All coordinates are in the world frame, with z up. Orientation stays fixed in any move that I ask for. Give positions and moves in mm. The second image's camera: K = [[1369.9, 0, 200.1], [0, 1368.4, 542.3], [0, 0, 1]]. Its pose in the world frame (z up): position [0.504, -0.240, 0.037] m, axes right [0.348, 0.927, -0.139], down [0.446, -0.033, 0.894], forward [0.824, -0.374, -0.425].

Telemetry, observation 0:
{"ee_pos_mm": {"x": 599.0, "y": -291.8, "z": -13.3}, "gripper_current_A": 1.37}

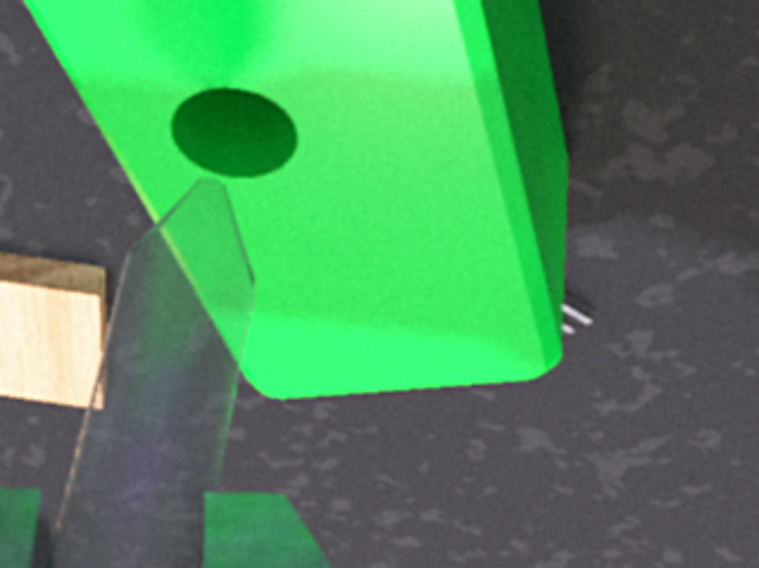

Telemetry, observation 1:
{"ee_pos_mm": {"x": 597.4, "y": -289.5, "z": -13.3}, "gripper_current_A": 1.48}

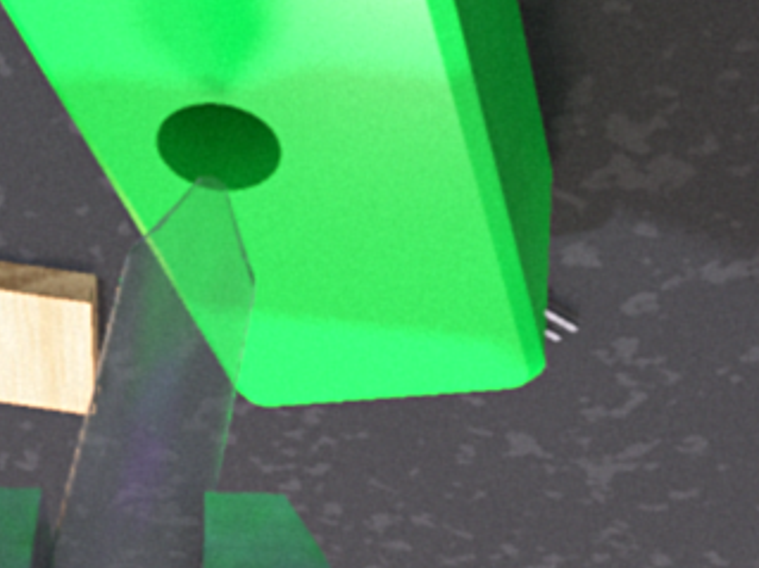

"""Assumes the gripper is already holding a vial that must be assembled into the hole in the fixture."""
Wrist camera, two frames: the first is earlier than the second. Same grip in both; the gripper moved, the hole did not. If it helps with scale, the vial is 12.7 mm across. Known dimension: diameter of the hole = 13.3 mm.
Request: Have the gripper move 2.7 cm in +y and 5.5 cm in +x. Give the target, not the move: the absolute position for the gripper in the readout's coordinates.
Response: {"x": 652.4, "y": -262.5, "z": -13.3}
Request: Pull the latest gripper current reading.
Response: 1.48 A
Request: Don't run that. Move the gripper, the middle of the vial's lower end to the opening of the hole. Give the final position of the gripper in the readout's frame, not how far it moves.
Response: {"x": 601.0, "y": -291.2, "z": -21.9}
